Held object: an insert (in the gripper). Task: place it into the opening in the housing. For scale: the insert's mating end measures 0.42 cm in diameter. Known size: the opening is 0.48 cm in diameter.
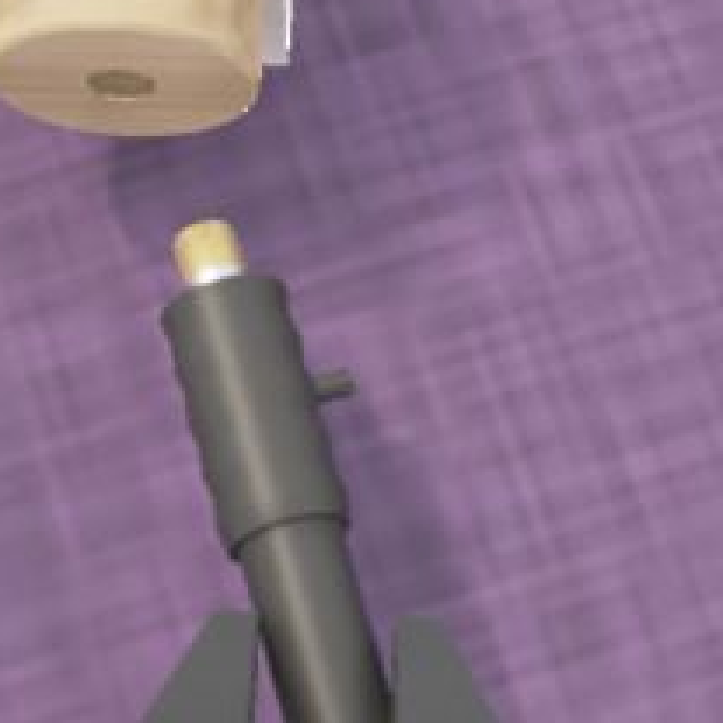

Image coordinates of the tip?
(203, 236)
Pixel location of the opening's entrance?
(120, 85)
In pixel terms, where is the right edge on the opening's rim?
(155, 88)
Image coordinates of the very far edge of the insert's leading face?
(203, 252)
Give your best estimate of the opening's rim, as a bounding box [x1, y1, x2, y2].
[85, 71, 155, 99]
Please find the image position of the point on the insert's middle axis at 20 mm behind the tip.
(280, 508)
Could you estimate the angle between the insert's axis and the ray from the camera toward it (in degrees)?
62 deg
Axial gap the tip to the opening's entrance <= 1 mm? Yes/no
No
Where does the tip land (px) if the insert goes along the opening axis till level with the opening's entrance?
(213, 95)
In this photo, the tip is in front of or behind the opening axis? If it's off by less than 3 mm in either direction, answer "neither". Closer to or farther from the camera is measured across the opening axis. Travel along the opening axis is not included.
neither
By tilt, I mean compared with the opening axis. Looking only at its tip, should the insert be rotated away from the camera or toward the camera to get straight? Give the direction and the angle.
Toward the camera, 11°
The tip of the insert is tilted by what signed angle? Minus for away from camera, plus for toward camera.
-11°
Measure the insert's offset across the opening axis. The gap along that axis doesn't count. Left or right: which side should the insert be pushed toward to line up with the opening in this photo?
left
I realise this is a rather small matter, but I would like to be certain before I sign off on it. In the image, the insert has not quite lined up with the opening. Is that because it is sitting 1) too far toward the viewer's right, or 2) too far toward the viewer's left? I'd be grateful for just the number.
1
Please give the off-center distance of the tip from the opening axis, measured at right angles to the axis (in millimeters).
6.4 mm
